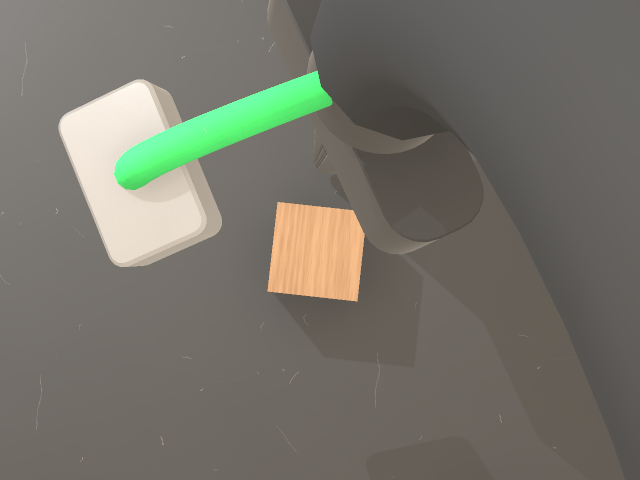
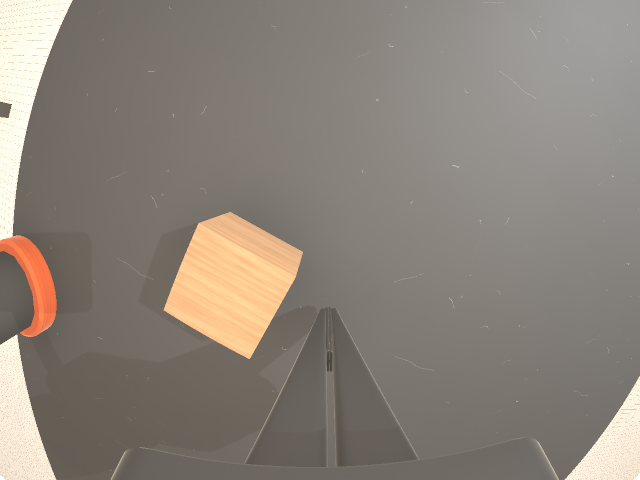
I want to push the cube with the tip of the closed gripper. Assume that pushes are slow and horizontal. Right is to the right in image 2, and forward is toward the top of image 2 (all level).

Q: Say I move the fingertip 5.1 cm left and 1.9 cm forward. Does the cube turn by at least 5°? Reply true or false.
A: true
